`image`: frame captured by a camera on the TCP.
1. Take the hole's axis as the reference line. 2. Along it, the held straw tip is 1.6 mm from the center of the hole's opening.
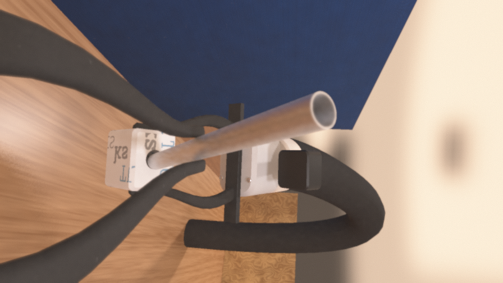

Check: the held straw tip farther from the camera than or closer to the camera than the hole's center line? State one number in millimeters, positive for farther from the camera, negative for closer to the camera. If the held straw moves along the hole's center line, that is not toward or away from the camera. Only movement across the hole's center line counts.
-0.1

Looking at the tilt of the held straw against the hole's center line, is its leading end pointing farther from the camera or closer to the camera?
Farther

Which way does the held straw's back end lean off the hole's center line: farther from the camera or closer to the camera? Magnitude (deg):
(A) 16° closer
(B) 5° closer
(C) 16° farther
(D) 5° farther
A

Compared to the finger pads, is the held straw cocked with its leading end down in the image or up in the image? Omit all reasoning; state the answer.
Down
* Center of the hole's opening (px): (154,159)
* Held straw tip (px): (155,161)
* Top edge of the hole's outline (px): (155,149)
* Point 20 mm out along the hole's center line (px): (174,160)
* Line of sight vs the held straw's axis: 19°
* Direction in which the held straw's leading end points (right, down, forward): [-0.59, 0.16, 0.79]
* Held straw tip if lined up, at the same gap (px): (156,159)
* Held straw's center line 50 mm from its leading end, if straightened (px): (212,164)
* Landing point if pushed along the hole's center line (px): (154,161)
